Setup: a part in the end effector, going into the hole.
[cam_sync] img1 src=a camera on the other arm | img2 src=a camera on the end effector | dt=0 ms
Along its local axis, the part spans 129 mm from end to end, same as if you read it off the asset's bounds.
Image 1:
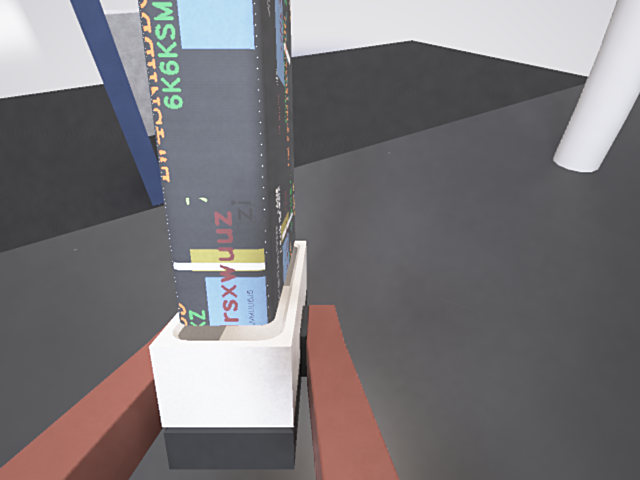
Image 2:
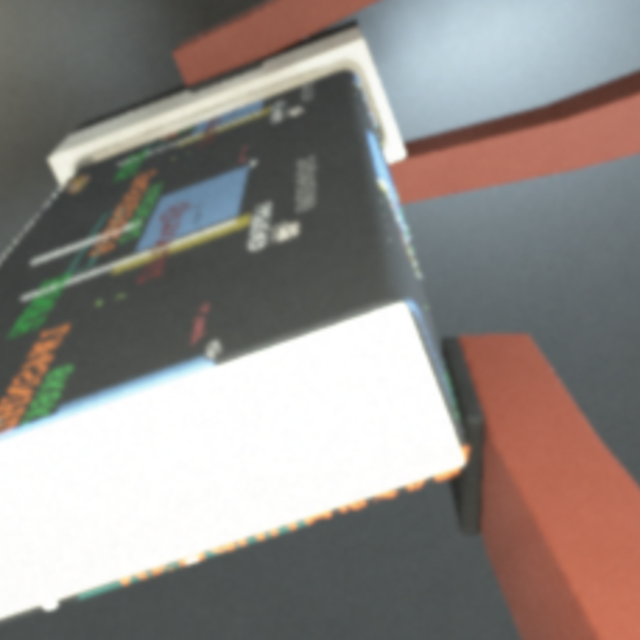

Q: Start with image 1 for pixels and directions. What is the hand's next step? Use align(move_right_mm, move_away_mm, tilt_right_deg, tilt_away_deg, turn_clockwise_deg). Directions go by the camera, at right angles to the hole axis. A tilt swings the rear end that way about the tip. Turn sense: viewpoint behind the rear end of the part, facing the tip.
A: align(0.1, 0.1, 0, 0, 0)
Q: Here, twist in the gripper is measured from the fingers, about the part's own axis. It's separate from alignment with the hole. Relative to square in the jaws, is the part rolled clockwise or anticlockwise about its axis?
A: Anticlockwise
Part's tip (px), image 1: (254, 267)
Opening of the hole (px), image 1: (255, 275)
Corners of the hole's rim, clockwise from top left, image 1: (244, 243), (298, 243), (277, 337), (171, 337)
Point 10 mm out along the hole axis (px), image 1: (253, 246)
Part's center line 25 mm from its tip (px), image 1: (250, 192)
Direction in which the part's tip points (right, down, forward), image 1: [0.00, 0.96, 0.28]
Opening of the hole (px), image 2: (227, 157)
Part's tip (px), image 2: (227, 160)
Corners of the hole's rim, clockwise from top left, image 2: (66, 165), (355, 57), (388, 148), (107, 251)
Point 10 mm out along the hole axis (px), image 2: (224, 169)
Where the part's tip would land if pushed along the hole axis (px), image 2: (228, 157)
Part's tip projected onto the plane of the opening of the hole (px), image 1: (255, 275)
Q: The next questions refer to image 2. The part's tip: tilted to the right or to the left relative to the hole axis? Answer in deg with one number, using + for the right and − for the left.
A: 0
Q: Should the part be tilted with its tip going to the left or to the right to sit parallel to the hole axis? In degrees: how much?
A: 0°
